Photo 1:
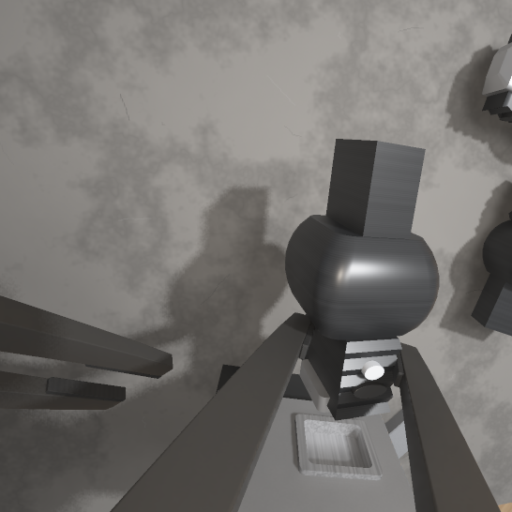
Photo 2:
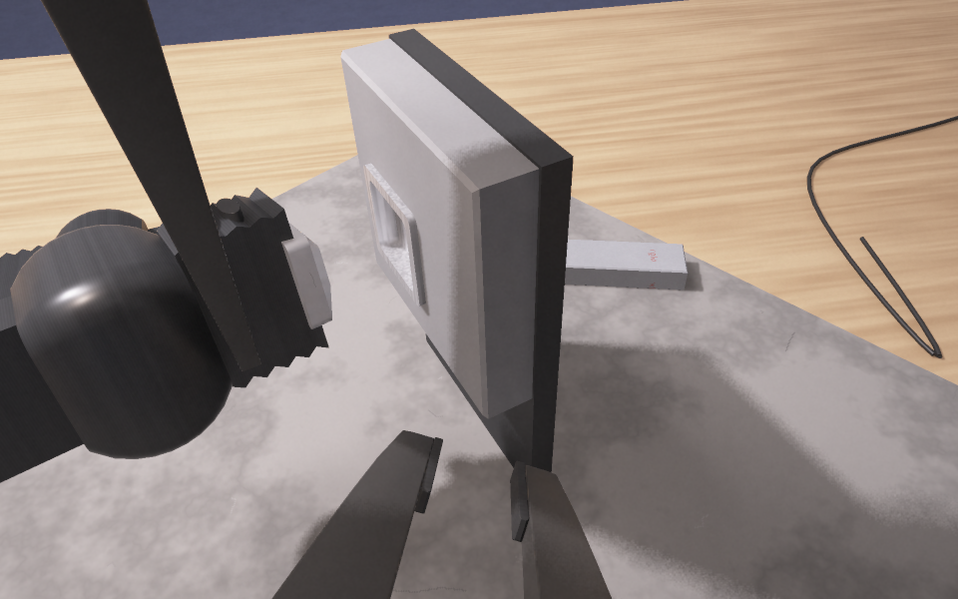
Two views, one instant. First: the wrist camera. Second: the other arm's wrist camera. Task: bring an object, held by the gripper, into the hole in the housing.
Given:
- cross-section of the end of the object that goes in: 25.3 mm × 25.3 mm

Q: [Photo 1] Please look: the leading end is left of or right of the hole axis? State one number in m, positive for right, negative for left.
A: -0.004

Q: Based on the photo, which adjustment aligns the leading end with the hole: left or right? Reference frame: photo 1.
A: right

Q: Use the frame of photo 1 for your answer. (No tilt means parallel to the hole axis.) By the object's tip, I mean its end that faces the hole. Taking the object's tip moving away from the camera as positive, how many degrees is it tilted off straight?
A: 3°
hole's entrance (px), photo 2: [391, 236]

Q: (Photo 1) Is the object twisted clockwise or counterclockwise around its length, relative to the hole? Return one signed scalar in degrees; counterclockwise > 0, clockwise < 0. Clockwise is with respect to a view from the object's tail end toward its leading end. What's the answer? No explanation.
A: 13
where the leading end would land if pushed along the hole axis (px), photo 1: [323, 451]
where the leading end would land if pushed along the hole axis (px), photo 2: [397, 231]

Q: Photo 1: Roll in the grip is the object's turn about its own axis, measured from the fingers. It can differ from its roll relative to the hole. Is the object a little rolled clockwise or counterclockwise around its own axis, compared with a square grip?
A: counterclockwise
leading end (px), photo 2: [316, 259]
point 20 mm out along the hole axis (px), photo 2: [325, 259]
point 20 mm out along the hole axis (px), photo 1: [348, 398]
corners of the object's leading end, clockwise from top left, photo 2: [300, 231], [318, 246], [331, 287], [313, 271]

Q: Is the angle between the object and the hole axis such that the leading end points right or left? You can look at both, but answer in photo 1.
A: right

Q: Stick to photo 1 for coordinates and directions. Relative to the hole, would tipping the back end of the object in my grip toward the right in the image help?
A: Yes
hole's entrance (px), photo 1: [336, 442]
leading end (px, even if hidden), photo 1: [338, 396]

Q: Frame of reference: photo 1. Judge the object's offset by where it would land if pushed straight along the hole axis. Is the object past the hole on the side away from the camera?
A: No

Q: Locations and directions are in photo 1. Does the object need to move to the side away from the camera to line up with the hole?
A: Yes
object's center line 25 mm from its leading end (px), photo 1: [347, 335]
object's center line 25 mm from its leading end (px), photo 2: [225, 297]

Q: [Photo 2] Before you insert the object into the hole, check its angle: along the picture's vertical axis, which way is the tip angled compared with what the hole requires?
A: Up

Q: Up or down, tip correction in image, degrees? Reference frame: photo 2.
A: Down 3°

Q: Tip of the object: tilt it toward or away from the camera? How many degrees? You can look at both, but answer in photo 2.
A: Toward, 6°

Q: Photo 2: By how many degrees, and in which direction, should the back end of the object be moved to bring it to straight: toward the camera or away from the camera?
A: 6°, away from the camera
